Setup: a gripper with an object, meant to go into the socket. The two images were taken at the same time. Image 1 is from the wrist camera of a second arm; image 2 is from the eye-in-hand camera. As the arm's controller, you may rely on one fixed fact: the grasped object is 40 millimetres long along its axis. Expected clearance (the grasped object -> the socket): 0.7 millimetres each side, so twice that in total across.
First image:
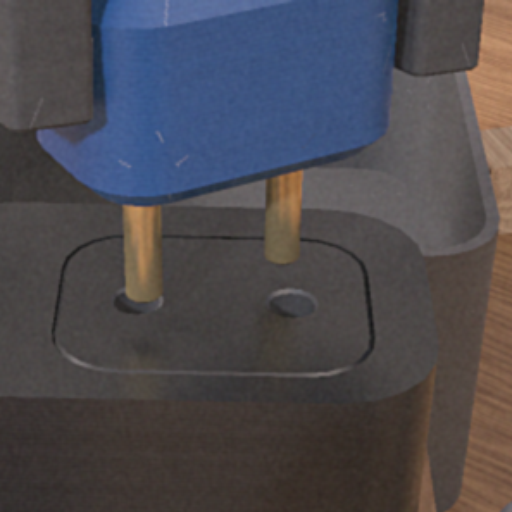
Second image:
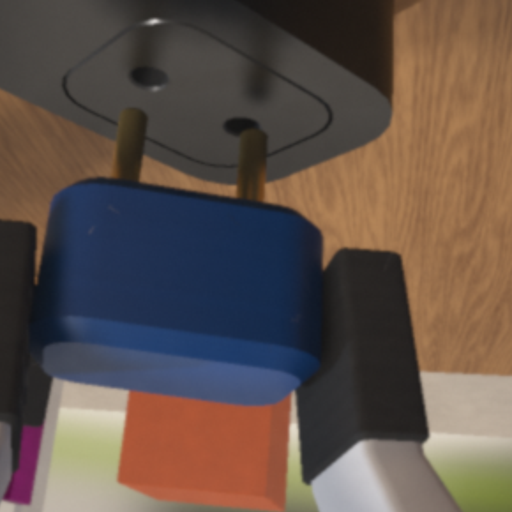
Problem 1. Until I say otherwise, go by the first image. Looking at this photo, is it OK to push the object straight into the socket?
Not yet. Swing the object's tail end 3° closer to the camera, pivoting on its leading end. Twist it 30° clockwise, as seen from its tail end. Then slide it straight in.

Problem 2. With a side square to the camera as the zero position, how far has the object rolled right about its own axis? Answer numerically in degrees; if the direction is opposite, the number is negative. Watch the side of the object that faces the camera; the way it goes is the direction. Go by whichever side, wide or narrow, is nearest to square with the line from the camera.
29
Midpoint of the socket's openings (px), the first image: (214, 301)
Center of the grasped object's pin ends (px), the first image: (214, 277)
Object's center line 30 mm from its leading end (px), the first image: (214, 39)
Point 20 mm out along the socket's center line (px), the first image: (217, 154)
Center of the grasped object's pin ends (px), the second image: (194, 123)
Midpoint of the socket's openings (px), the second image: (197, 104)
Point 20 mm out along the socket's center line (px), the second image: (183, 220)
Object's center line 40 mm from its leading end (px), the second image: (168, 374)
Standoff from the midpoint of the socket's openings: 4 mm
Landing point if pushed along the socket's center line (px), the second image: (197, 104)
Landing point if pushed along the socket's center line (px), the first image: (214, 301)

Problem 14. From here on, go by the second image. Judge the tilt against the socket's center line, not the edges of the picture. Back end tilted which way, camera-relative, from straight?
Toward the camera.

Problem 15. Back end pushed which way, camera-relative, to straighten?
Away from the camera.
